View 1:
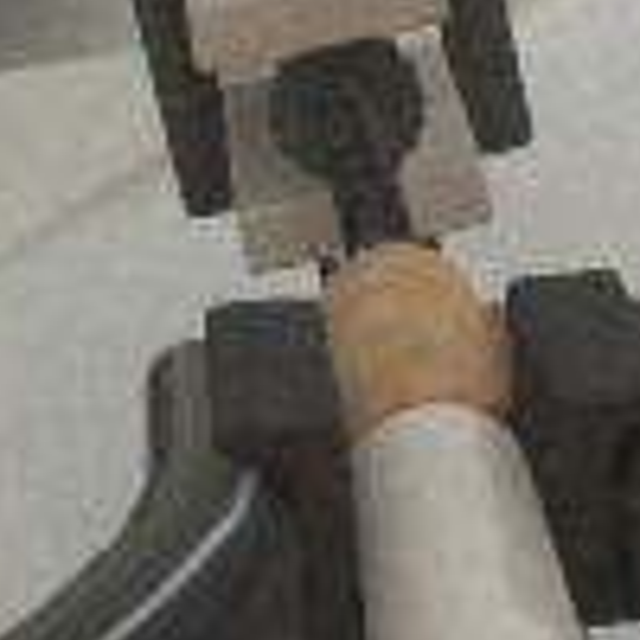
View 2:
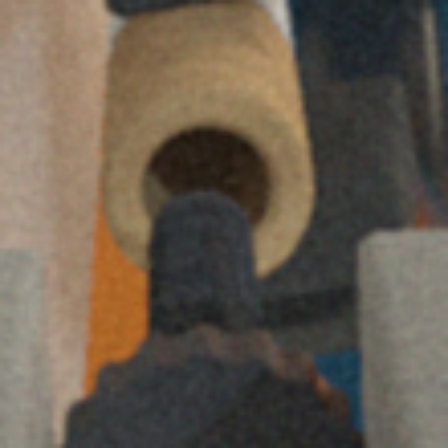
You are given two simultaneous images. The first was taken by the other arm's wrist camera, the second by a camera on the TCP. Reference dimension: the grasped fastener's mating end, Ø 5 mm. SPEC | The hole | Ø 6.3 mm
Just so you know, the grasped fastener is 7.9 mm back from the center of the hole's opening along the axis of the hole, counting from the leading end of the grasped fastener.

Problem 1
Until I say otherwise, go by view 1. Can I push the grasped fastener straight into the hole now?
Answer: Yes. It's lined up and straight, so guide it straight in.
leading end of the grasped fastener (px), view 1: (386, 270)
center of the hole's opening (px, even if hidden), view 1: (396, 315)
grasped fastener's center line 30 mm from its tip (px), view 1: (349, 114)
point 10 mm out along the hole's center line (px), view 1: (381, 253)
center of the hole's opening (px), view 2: (206, 191)
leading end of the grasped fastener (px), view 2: (200, 240)
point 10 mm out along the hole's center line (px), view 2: (209, 253)
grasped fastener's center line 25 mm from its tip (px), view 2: (209, 429)
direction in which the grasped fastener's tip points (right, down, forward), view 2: [0.02, -0.24, 0.97]
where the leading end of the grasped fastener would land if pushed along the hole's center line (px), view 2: (198, 191)
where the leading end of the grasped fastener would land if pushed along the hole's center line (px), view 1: (397, 320)

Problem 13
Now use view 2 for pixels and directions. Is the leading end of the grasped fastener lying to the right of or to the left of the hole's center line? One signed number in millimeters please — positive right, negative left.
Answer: 0
